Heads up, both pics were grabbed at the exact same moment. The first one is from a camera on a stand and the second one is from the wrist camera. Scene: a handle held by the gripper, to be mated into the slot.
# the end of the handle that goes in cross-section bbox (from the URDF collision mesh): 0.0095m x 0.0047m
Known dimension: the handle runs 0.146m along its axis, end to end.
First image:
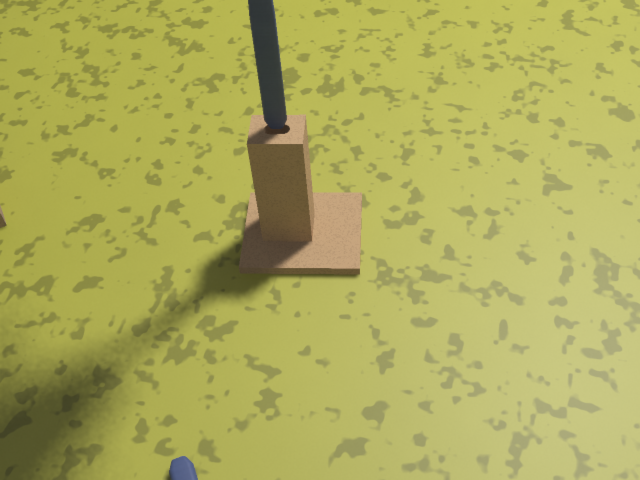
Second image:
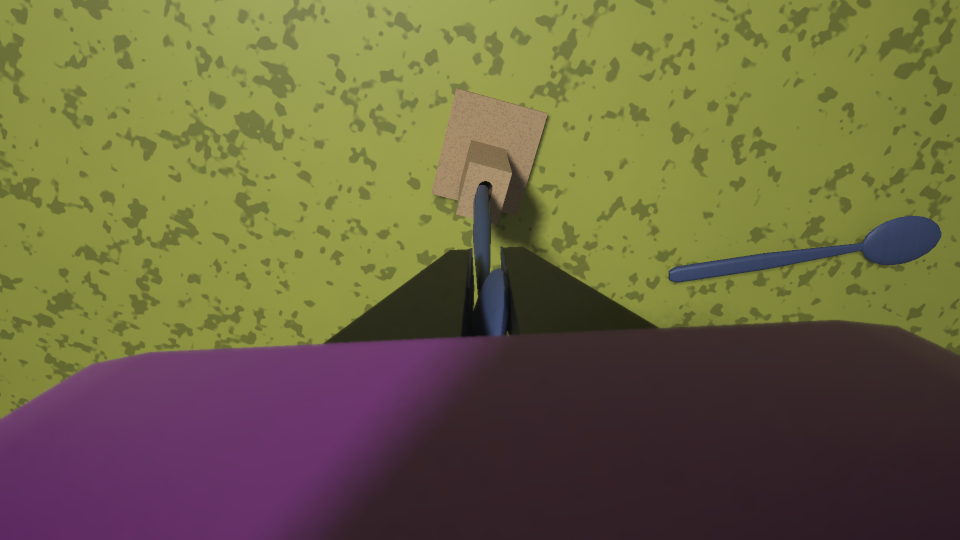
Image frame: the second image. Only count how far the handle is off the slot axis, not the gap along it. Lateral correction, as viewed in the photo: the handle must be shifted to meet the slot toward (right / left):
Right

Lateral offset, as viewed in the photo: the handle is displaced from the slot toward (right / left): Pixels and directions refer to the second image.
Left

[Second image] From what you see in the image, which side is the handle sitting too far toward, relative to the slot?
The left

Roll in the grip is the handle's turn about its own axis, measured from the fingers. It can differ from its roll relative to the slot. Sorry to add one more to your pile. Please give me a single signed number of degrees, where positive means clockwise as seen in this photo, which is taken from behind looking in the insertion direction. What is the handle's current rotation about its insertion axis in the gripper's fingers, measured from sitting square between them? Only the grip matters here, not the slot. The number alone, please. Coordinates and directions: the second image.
18

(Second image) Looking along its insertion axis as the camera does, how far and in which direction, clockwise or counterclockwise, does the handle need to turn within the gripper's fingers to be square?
It needs to turn 18° counterclockwise in the fingers.
